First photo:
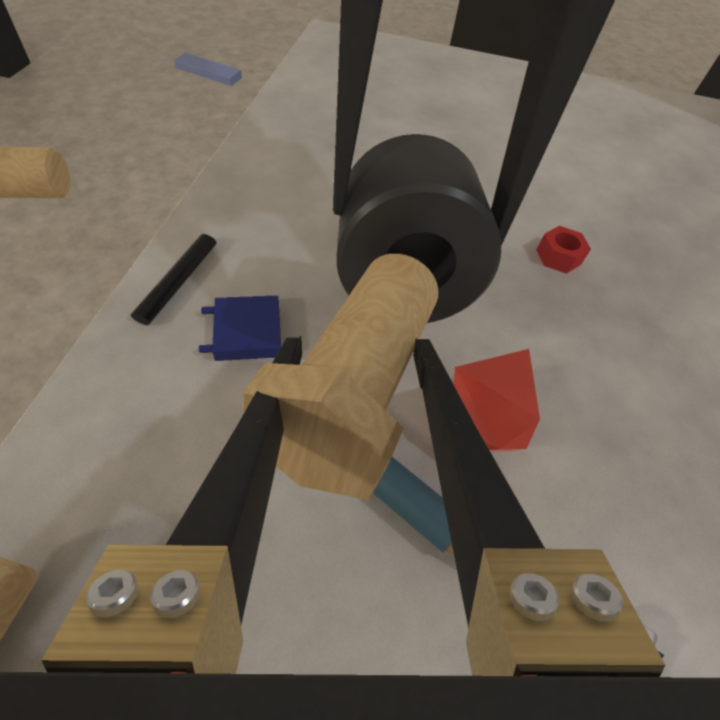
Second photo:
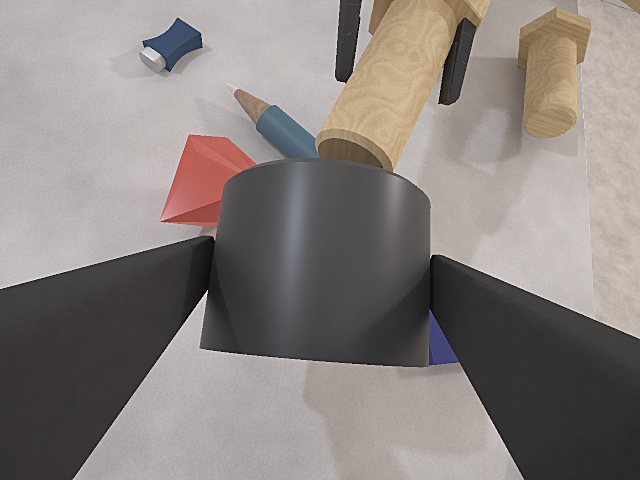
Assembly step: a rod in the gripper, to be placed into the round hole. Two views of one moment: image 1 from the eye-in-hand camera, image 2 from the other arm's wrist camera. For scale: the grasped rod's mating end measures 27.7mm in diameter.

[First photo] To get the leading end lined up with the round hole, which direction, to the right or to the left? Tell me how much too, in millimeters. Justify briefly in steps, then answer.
Leading end at (402, 284), round hole at (419, 264)
Gap along the axis ≈ 13.7 mm
Pushed straight in, it lands at (400, 263)
Its miss has a component of 18.8 px to the left
Scale that way ≈ 2.61 px/mm
Offset = 18.8 / 2.61 = 7.2 mm
=> Right, 7.2 mm
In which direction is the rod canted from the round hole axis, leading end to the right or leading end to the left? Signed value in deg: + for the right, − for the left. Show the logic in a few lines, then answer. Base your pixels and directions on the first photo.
Leading end at (402, 284)
50 mm back along its center line: (349, 378)
If it were straight, that would be at (412, 387)
The difference has a component of 61.6 px to the left
At about 3.4 px/mm, that's 61.6 / 3.4 = 18.1 mm
Its back end leans asin(18.1 / 50) = 21° that way, so its leading end points to the right
=> +21
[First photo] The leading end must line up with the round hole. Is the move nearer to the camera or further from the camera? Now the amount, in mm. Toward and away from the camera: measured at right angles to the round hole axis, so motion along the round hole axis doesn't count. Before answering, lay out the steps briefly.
The first photo: leading end at (402, 284), round hole at (419, 264)
The second photo: leading end at (350, 163), round hole at (325, 199)
Let g be the gap along the axis, d the offset away from the first photo's camera, and s the offset to the right in the first photo
s ≈ -7.2 mm
In the first photo it looks 5.9 mm out along the axis: 0.56 g + 0.83 d + 0.03 s = 5.9
In the second photo it looks 12.4 mm out along the axis: 0.94 g - 0.32 d + 0.14 s = 12.4
Solving: g = 13.6 mm, d = -1.8 mm
=> Further, 1.8 mm
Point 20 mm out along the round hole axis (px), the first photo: (424, 296)
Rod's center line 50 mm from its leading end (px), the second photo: (405, 55)
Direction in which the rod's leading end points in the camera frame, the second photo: [-0.43, 0.85, -0.32]
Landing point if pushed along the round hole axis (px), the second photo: (348, 202)
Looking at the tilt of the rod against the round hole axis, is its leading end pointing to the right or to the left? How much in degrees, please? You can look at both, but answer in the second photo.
Left, 21°
